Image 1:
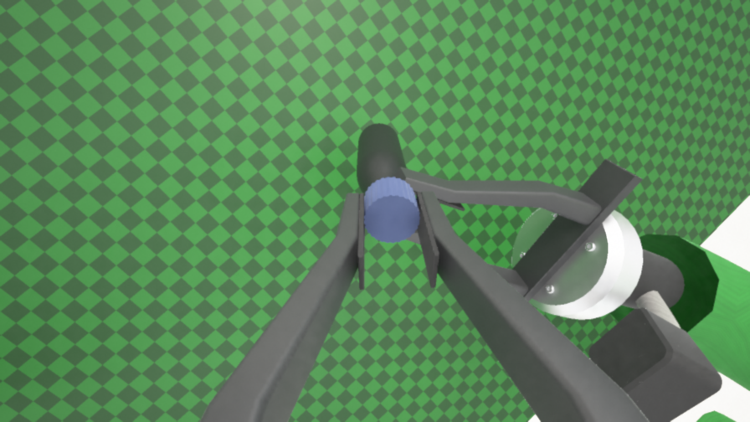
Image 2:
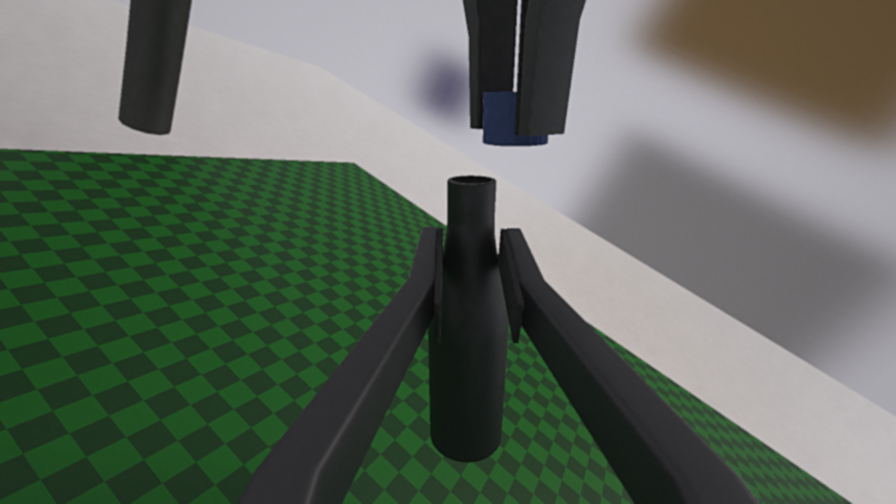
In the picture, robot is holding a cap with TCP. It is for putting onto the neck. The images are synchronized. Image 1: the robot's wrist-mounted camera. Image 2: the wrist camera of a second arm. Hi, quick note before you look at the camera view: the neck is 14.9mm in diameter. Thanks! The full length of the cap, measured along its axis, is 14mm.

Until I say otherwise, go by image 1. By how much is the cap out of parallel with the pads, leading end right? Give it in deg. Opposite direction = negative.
0
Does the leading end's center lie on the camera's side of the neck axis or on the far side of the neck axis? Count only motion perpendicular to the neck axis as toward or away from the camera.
camera's side
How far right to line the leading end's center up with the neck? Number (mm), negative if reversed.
-2.2
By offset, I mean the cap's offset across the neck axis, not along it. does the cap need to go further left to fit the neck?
yes
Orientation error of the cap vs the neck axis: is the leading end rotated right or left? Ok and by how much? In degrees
0 degrees
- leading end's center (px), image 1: (389, 200)
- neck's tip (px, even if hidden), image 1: (386, 218)
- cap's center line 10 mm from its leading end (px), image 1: (391, 213)
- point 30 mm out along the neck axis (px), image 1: (390, 261)
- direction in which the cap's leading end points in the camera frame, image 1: [-0.02, -0.52, 0.85]
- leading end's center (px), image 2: (514, 142)
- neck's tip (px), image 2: (471, 179)
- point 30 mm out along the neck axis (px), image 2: (474, 70)
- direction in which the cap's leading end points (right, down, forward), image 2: [0.01, 0.93, 0.38]
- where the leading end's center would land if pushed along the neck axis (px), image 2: (512, 176)
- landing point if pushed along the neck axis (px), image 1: (388, 188)
